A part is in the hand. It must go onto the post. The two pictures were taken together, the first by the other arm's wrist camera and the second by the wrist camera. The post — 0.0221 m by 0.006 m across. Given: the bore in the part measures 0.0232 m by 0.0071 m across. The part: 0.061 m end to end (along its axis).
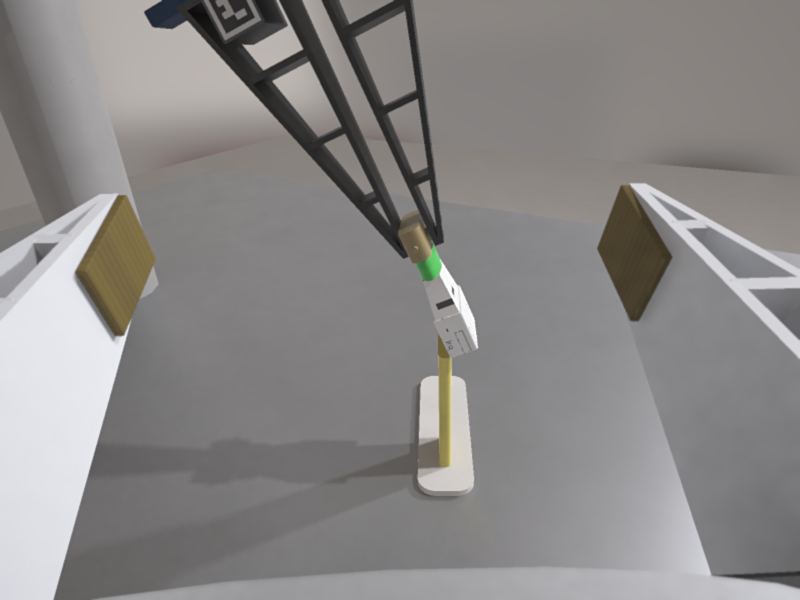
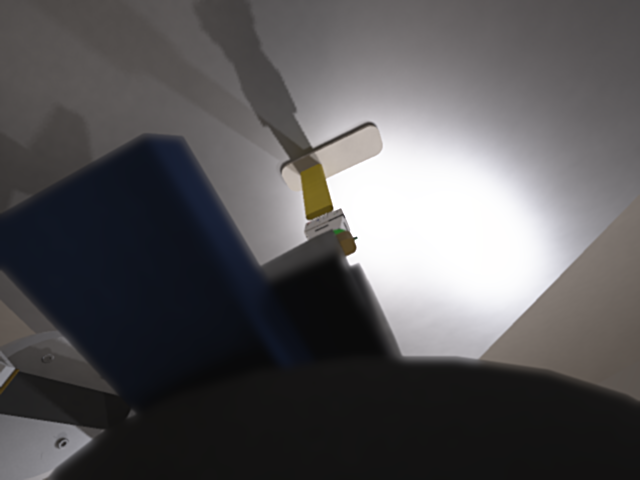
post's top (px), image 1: (444, 345)
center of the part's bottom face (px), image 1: (462, 337)
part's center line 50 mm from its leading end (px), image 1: (420, 244)
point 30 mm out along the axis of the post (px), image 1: (444, 288)
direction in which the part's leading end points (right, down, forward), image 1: [0.41, 0.83, 0.37]
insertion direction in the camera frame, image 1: [0.04, 0.88, 0.47]
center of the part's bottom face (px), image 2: (326, 223)
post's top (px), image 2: (319, 212)
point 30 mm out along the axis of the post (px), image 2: (325, 239)
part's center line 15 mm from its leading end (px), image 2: (327, 229)
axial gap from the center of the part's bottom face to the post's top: 3.2 mm
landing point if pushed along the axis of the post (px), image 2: (326, 220)
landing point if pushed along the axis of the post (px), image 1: (462, 343)
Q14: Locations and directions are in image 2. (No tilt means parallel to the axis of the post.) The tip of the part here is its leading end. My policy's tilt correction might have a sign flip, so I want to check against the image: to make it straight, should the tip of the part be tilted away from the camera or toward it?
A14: The tip should be tilted toward the camera.
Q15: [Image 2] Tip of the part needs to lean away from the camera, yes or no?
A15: No
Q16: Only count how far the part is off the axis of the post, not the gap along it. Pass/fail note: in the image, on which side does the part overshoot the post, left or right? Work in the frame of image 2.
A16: Right
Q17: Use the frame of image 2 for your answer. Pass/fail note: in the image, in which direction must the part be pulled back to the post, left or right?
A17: Left
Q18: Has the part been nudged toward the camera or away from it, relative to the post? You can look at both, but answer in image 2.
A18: Away from it
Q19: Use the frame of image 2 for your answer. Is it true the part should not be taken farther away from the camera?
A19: Yes
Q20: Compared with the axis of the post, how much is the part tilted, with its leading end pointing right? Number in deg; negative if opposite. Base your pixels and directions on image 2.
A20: +2
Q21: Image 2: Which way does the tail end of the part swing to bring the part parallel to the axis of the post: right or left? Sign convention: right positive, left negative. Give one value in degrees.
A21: +2
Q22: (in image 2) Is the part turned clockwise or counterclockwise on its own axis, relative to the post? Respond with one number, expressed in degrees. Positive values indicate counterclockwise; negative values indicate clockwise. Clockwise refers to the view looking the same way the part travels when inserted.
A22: 0
